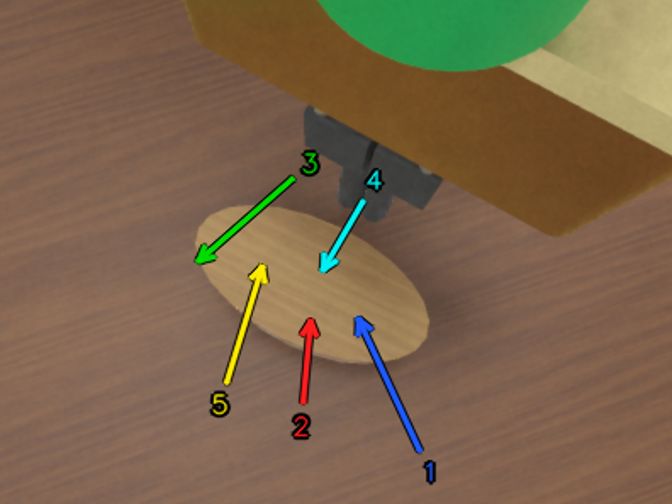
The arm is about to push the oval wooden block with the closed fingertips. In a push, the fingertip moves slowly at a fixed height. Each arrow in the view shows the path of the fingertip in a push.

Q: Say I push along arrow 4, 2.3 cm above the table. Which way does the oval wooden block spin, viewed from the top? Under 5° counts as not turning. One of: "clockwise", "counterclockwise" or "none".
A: none
